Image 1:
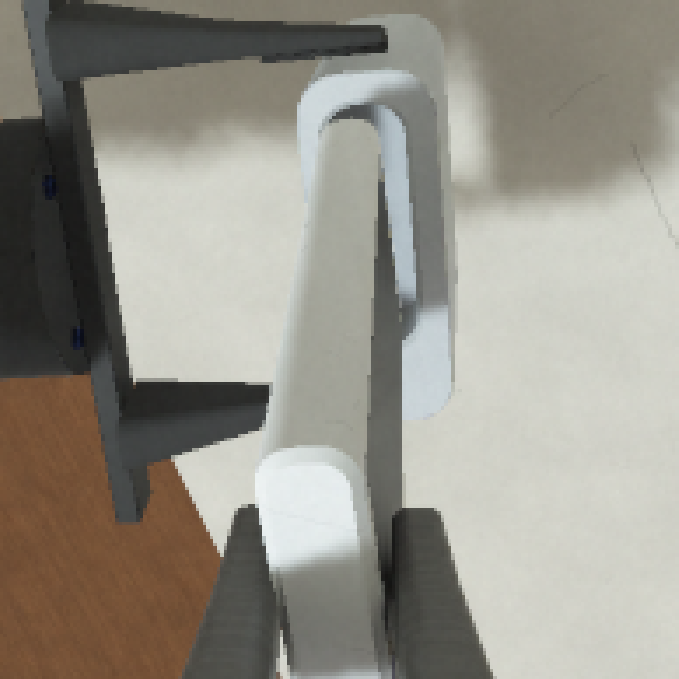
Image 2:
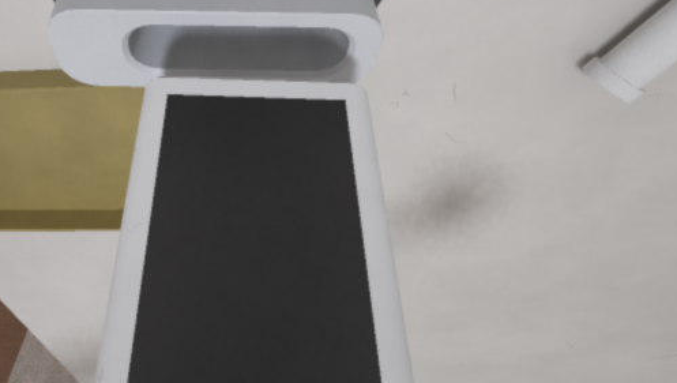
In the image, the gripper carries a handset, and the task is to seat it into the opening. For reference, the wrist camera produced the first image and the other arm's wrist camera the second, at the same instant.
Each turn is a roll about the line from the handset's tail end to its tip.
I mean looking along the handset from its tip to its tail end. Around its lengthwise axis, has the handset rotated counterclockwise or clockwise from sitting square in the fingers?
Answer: Clockwise

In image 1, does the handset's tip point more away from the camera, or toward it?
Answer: Away

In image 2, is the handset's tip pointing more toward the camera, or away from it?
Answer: Away

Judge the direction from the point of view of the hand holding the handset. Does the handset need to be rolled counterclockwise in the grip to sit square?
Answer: No

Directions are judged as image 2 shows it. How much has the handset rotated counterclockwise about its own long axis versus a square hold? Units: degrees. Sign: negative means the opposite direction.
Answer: 8
